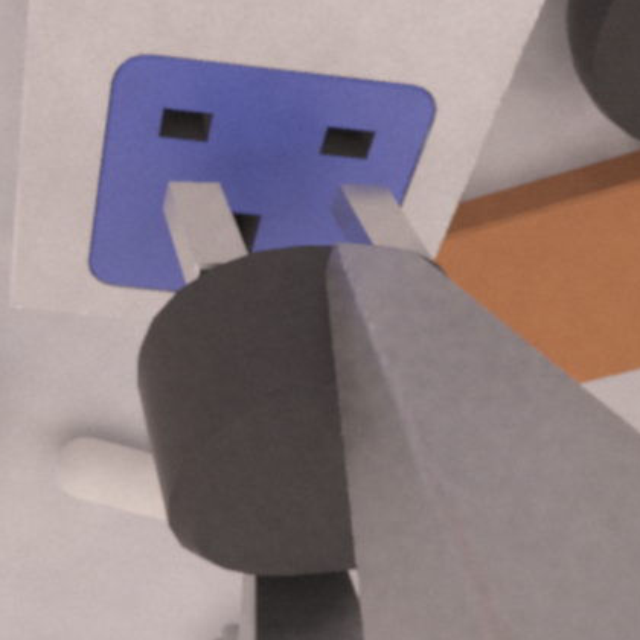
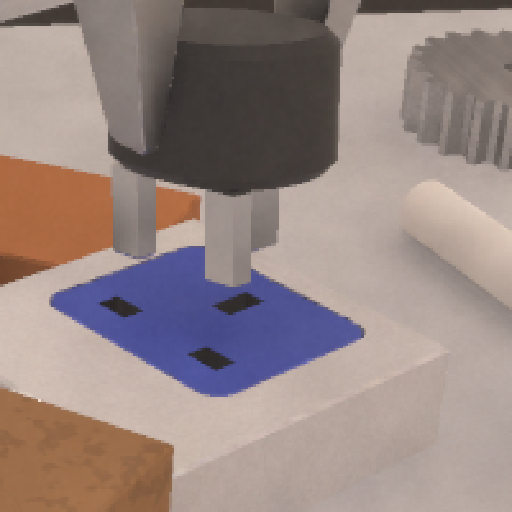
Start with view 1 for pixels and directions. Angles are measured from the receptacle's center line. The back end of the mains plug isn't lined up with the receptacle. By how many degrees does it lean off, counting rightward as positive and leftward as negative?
+7°

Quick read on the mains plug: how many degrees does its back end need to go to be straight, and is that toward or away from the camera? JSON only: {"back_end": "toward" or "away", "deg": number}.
{"back_end": "toward", "deg": 7}

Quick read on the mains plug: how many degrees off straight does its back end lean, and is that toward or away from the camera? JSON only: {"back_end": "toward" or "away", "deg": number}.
{"back_end": "away", "deg": 7}

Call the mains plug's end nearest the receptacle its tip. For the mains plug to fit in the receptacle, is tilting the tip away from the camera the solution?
Yes

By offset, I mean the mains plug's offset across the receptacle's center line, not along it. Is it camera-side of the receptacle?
No.

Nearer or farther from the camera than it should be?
farther

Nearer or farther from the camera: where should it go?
nearer

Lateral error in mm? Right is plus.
-1 mm
